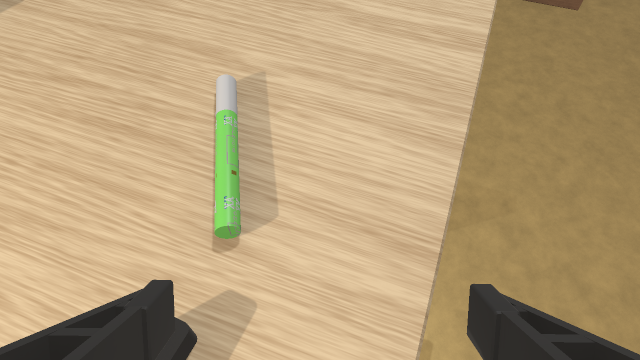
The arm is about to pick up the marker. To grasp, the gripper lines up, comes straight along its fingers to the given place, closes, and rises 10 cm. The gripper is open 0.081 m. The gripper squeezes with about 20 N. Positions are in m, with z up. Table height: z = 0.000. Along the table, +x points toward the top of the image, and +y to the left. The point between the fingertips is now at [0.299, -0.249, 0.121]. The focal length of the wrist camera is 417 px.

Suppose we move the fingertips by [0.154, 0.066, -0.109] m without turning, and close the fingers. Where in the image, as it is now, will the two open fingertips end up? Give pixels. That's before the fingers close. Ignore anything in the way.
[169, 145] and [284, 146]

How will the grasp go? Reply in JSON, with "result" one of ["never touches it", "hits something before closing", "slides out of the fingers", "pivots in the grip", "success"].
{"result": "success"}

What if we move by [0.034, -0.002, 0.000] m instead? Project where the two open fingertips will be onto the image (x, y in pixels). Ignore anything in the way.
[203, 202] and [453, 205]

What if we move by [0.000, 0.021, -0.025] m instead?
[131, 332] and [380, 336]
